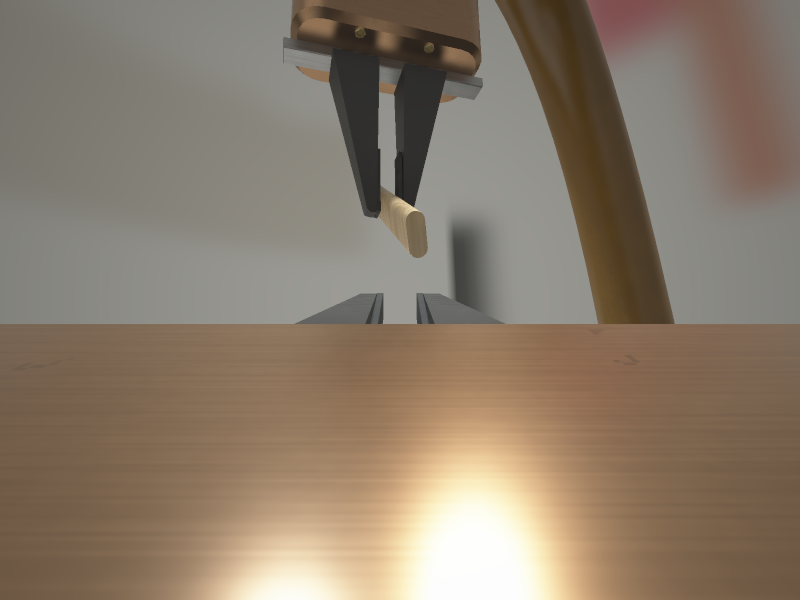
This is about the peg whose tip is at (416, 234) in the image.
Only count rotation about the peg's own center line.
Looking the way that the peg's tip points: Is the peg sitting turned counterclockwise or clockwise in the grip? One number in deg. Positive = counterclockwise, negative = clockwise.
-15.1
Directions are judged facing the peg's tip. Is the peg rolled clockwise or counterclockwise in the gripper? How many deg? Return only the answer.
counterclockwise, 15.1°
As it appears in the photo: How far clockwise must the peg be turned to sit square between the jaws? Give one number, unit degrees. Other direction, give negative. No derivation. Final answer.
+15.1
